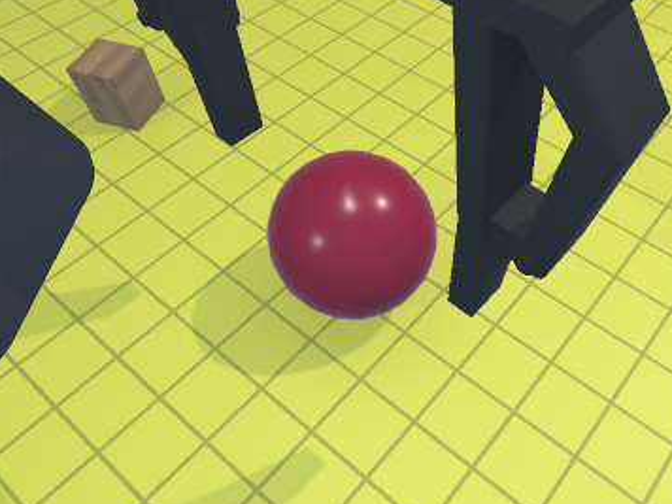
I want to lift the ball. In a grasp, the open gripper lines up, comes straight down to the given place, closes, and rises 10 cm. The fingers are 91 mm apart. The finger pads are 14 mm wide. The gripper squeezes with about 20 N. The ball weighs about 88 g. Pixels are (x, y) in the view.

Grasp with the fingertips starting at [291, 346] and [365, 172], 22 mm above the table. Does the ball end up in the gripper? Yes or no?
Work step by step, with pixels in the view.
Way in: clear.
The fingers overlap it by 44 mm from their tips.
Width at the pads: 64 mm
Once gripped, the pads press on it about 10° from head-on.
Weight: about 88 g
Center of mass: [353, 236], 10 mm horizontally from the middle of where it's gripped
The pads can hold that.
Answer: Yes
